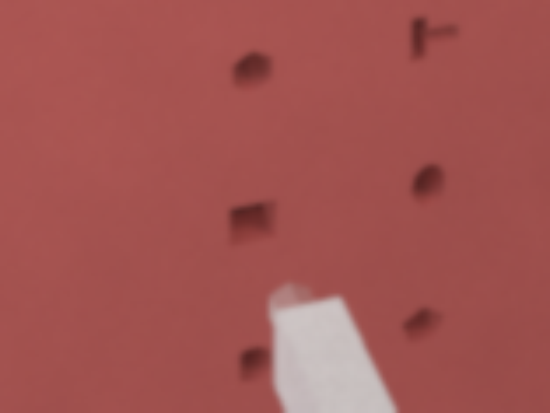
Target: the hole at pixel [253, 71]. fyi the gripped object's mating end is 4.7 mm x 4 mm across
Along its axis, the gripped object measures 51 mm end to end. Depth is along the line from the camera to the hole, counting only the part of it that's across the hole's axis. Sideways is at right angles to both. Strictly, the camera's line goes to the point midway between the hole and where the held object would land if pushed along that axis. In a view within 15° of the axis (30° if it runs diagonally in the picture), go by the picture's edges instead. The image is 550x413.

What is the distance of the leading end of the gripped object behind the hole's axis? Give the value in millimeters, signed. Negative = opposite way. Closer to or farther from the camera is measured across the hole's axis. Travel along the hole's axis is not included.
5

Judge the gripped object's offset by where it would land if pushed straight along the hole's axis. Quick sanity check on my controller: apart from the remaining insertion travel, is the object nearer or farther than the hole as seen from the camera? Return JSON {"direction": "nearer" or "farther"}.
{"direction": "farther"}

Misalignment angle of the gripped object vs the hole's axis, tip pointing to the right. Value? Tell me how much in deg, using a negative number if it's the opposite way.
0.0

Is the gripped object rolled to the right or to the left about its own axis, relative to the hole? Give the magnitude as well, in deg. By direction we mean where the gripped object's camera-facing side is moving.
right, 0.9°

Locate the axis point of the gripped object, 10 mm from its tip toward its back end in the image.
[321, 373]

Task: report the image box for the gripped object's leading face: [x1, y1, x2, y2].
[268, 282, 308, 317]

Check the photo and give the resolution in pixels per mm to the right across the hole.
9.3

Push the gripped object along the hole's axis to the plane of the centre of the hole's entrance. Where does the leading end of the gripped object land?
[210, 130]

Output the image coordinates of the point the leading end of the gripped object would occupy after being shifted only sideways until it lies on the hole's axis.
[336, 236]
